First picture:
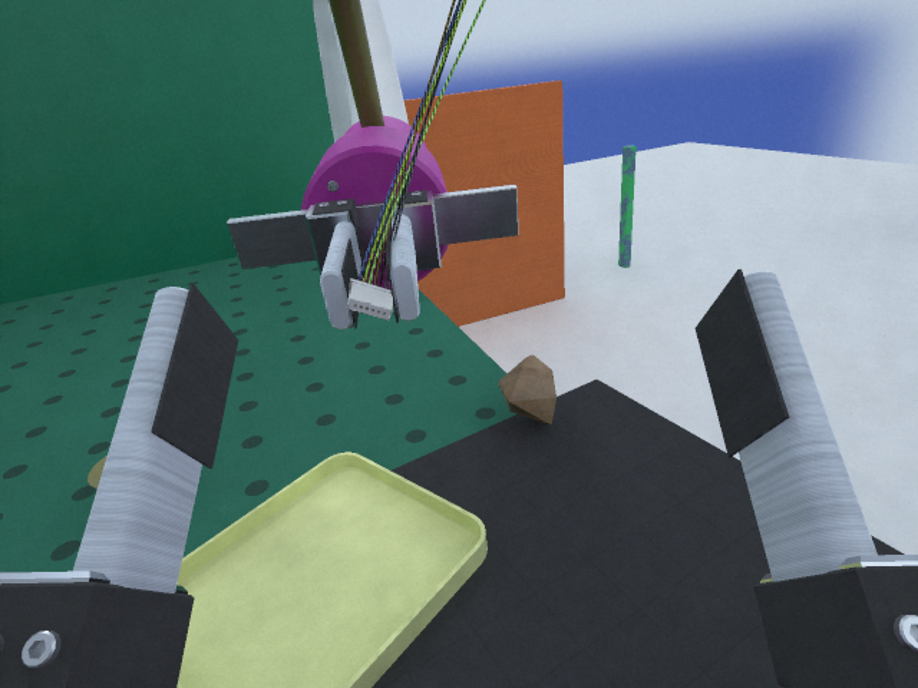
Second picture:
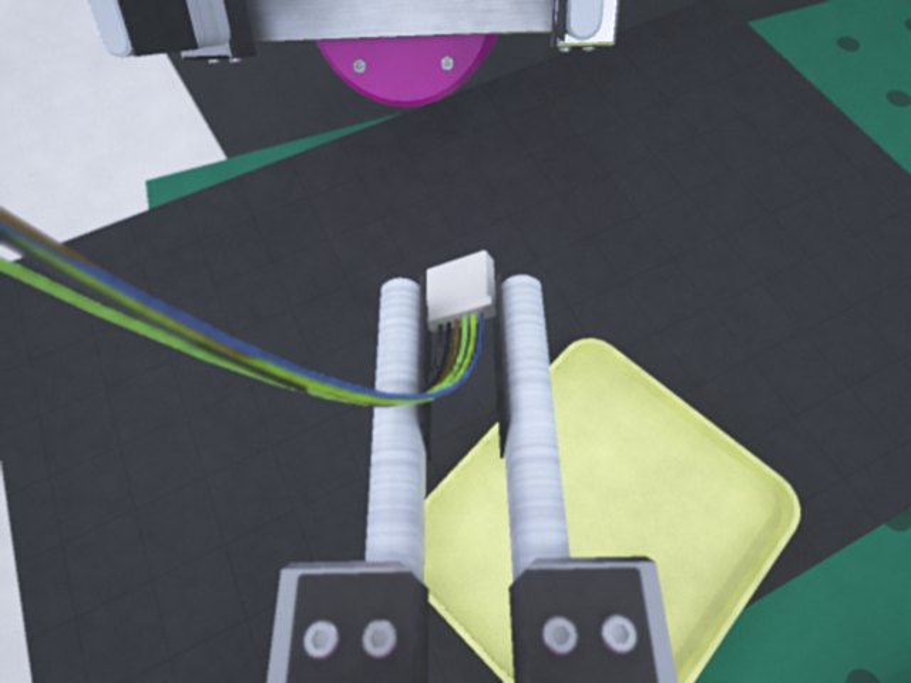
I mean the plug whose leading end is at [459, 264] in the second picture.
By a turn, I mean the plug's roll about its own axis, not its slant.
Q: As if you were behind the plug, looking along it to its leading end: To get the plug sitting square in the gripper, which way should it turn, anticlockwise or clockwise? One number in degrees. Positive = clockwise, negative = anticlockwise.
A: 27
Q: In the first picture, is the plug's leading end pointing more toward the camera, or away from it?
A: toward
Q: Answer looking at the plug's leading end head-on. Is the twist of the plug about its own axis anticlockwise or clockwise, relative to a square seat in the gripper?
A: clockwise
